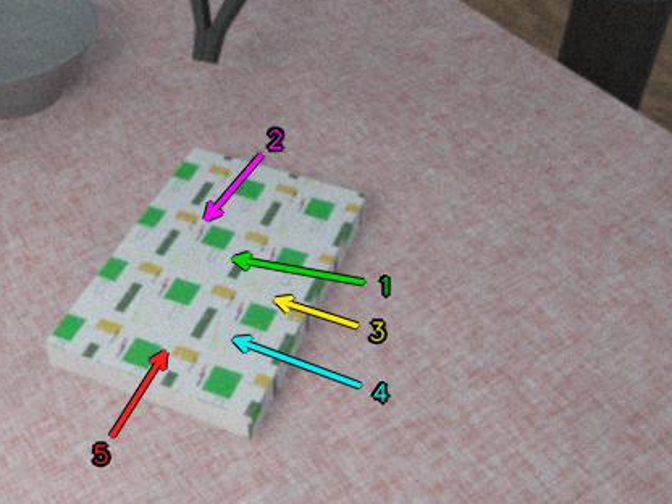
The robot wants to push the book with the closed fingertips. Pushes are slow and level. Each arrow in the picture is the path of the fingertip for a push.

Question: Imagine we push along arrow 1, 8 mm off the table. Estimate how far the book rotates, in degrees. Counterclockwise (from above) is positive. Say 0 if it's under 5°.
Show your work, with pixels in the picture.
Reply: The push goes from (362, 282) to (235, 258).
In the picture, it goes mostly left.
The center of mass is at (219, 273).
The push's line passes above the center of mass.
Pushing left, above the center of mass, turns it counterclockwise.
Answer: 20
